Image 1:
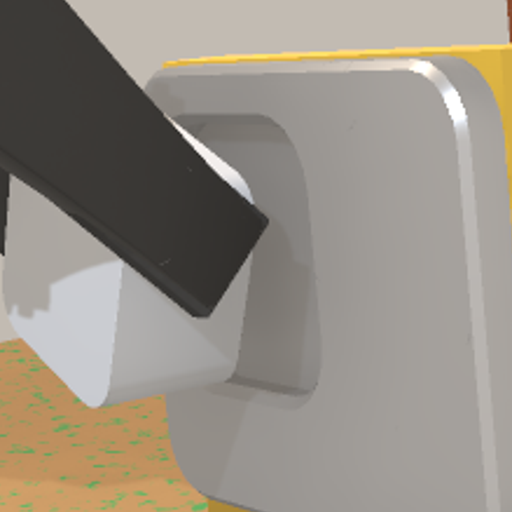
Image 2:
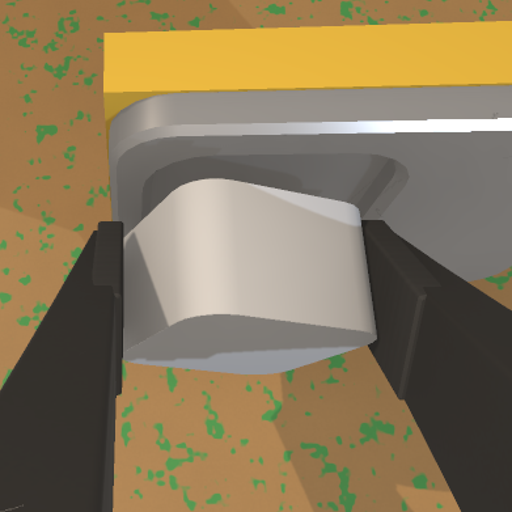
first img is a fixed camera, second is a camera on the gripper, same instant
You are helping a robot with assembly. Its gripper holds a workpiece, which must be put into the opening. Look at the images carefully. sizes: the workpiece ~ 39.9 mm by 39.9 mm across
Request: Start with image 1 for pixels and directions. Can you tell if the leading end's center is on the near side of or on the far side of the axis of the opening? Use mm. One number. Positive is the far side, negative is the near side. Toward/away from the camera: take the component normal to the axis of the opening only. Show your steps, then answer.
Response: Image 1: leading end at [187, 245], opening at [234, 259]
Image 2: leading end at [232, 231], opening at [260, 214]
Let g be the gap along the axis, d the offset away from image 1's camera, and s the offset downward in image 1
s ≈ -3.7 mm
In image 1 it looks 7.7 mm out along the axis: 0.86 g + 0.51 d = 7.7
In image 2 it looks -6.0 mm across the axis (right is positive): -1.0 d - 0.06 s = -6.0
Solving: g = 5.3 mm, d = 6.2 mm
Answer: 6.2

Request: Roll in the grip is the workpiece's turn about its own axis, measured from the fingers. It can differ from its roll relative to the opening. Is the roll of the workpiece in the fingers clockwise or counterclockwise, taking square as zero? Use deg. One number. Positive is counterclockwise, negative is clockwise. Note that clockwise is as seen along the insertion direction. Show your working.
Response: Across its leading end, its midline runs from [175, 343] to [200, 142]
Square in the fingers, that would run from [198, 356] to [176, 132]
So it's rolled about 23° clockwise
Answer: -23

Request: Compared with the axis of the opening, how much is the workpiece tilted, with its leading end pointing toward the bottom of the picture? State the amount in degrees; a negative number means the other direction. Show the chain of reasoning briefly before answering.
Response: Leading end at [187, 245]
20 mm back along its center line: [87, 261]
If it were straight, that would be at [86, 262]
The difference has a component of 0.5 px toward the top of the picture
At about 5.87 px/mm, that's 0.5 / 5.87 = 0.1 mm
Its back end leans asin(0.1 / 20) = 0° that way
Answer: 0

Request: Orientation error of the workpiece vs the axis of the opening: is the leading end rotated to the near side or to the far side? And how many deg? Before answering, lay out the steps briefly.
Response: If it were straight, the workpiece would be seen about 61° from end-on
It's seen about 60° from end-on
Its back end leans 61 - 60 = 1° to the near side, so its leading end points to the far side
Answer: 1 degree to the far side

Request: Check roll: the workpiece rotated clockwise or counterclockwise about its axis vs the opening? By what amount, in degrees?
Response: 23 degrees clockwise

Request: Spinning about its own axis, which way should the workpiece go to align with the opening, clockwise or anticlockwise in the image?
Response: It should go anticlockwise.
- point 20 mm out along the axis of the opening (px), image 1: [134, 276]
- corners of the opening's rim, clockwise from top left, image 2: [154, 161], [416, 157], [341, 254], [148, 254]
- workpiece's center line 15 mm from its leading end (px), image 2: [236, 299]
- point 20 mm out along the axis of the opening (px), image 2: [267, 302]
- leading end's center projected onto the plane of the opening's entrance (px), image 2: [230, 208]
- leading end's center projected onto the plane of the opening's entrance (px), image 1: [213, 241]
